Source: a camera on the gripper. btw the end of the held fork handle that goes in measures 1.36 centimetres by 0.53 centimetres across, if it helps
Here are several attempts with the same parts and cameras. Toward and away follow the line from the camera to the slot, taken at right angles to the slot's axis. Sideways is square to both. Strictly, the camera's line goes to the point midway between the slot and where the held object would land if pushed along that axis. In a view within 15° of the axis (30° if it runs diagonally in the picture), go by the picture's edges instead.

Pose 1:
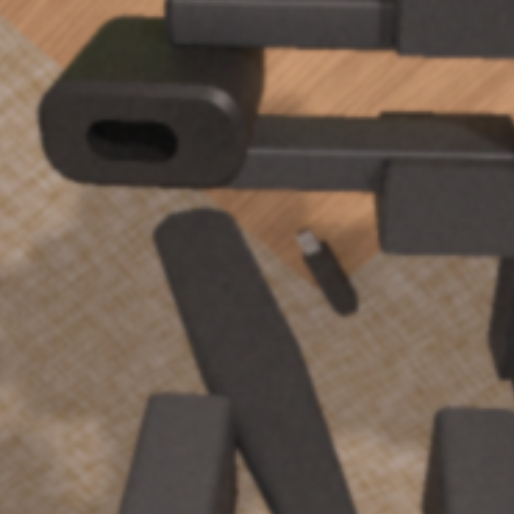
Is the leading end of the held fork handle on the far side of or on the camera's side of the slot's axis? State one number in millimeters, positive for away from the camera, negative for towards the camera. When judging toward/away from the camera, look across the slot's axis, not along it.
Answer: 2
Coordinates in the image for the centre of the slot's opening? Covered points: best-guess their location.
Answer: [132, 141]
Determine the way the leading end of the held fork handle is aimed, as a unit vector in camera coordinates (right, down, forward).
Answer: [-0.31, -0.52, 0.79]
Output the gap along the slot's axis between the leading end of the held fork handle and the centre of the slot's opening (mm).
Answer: 13 mm

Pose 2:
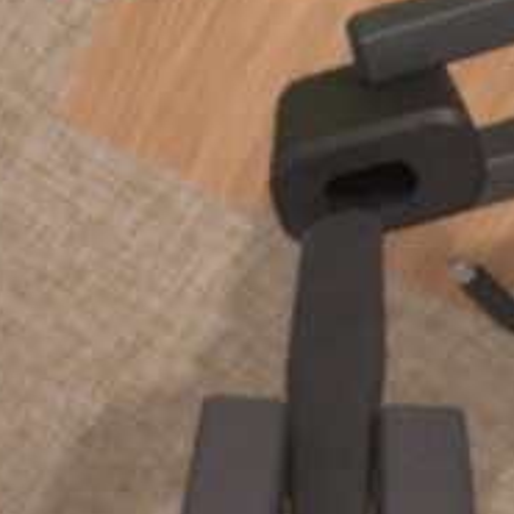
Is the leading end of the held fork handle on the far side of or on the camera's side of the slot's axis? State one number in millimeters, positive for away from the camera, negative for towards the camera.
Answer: 5
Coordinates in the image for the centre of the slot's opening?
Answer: [370, 188]
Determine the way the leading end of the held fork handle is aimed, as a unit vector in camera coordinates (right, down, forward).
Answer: [0.05, -0.52, 0.85]
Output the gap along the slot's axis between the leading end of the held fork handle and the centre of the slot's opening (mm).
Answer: 1 mm

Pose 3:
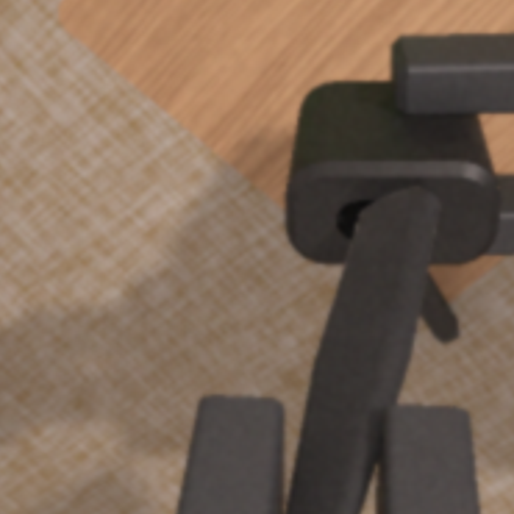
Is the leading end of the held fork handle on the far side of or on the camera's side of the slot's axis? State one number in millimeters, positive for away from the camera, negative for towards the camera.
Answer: -4
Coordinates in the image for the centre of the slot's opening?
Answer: [383, 221]
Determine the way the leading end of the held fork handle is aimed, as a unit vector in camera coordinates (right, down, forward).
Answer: [0.21, -0.59, 0.78]
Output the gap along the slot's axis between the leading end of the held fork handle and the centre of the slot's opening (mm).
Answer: 1 mm

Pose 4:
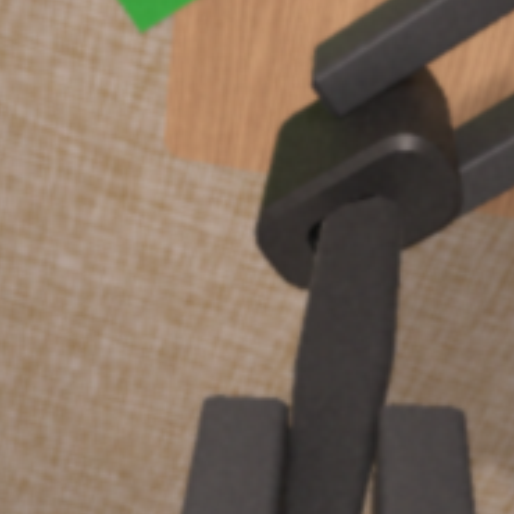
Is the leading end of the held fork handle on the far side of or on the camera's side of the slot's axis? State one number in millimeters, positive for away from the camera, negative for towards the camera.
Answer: -4
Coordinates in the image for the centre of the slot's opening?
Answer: [350, 227]
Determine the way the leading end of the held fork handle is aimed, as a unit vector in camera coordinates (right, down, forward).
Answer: [0.11, -0.56, 0.82]
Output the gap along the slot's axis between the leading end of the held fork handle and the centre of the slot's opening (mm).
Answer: 0 mm

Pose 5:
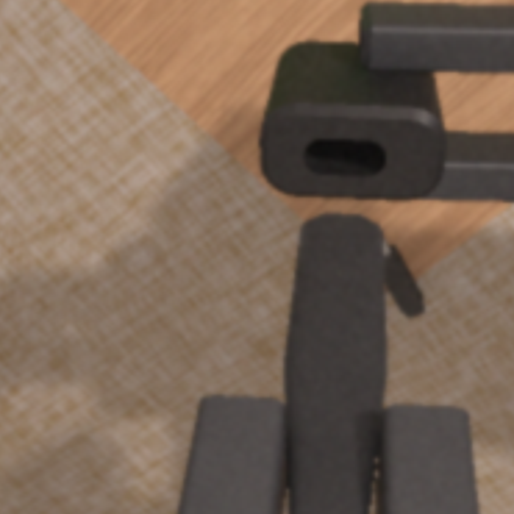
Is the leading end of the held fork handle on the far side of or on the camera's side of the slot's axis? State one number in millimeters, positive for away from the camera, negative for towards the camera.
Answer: 0
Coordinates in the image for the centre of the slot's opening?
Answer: [345, 157]
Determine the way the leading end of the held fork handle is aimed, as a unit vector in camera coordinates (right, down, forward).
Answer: [0.05, -0.52, 0.85]
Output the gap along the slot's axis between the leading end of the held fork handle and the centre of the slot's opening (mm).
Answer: 26 mm

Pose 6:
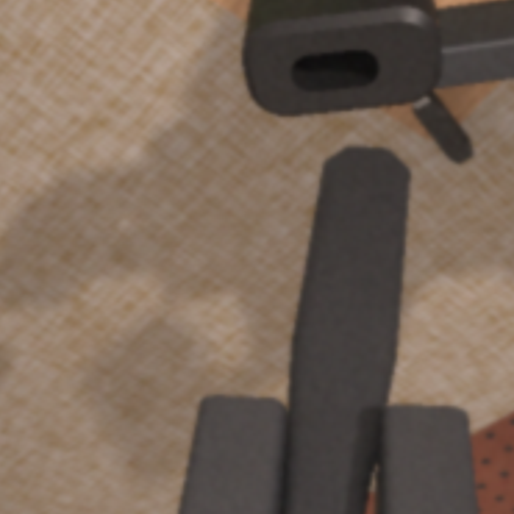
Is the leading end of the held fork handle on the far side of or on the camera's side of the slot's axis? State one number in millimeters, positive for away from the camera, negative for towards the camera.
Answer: -1
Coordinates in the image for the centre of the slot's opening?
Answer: [334, 71]
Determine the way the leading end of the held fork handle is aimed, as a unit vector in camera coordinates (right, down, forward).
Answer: [0.12, -0.72, 0.68]
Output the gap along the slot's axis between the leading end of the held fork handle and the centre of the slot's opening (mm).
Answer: 27 mm

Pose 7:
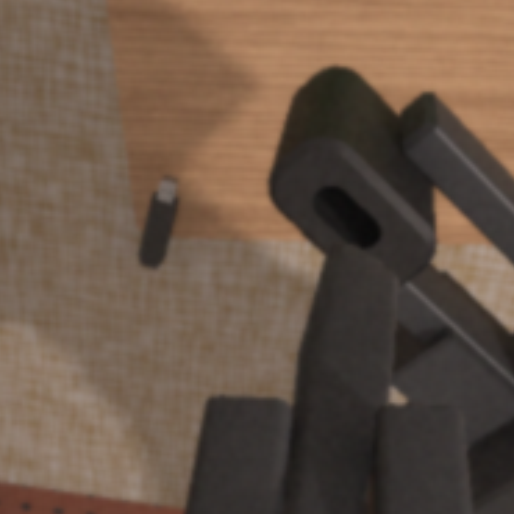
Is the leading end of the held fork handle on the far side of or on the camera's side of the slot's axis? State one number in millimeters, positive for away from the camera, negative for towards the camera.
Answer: -3
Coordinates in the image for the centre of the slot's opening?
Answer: [347, 218]
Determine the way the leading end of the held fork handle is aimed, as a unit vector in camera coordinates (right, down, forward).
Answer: [0.12, -0.39, 0.91]
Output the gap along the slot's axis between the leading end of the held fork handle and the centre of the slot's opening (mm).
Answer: 19 mm

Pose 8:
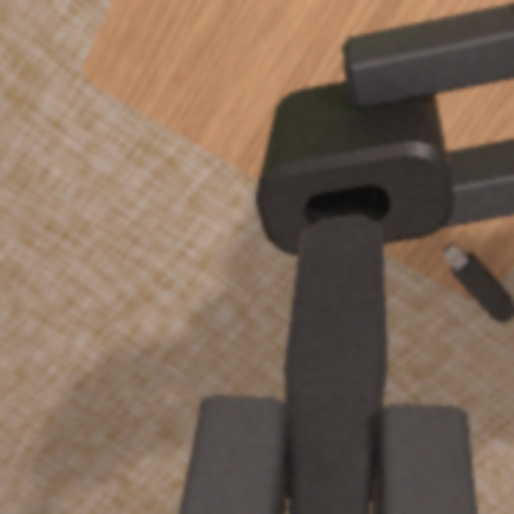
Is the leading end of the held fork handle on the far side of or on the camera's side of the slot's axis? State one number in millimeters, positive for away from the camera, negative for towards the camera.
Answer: -3
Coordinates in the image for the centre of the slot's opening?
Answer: [347, 207]
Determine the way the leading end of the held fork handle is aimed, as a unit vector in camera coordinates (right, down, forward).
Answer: [0.05, -0.51, 0.86]
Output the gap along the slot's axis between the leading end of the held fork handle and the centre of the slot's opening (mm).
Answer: 13 mm
